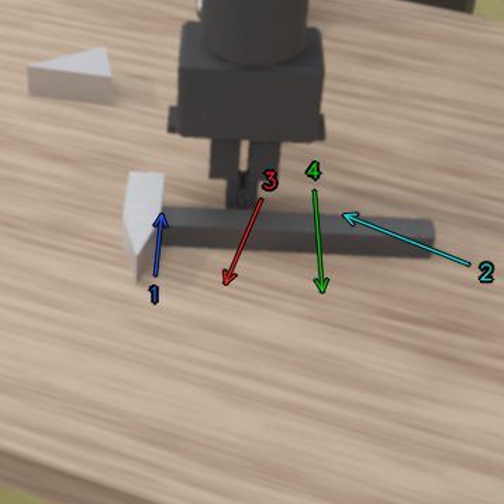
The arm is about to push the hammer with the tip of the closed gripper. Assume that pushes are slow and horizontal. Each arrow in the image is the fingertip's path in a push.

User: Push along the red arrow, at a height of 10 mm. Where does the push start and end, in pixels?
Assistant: From (261, 199) to (225, 283)

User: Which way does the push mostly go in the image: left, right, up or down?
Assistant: down

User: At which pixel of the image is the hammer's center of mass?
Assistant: (160, 220)

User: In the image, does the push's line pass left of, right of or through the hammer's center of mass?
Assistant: Right of it

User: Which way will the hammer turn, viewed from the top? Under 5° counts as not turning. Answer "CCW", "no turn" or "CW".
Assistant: CW
